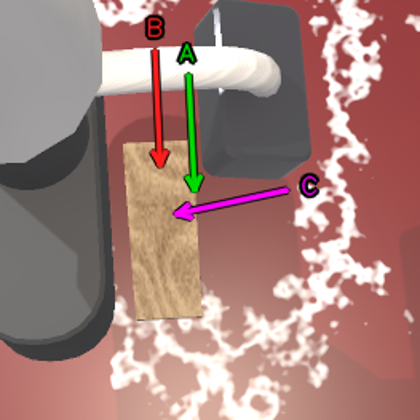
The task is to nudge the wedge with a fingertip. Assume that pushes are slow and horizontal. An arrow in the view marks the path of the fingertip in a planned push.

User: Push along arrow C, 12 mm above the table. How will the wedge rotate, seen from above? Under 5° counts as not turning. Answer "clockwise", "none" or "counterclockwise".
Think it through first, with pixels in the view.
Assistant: The push goes from (286, 190) to (177, 213).
In the view, it goes mostly left.
The center of mass is at (163, 215).
The push's line passes through the center of mass.
Pushing left, through the center of mass, slides it with almost no turn.
Answer: none
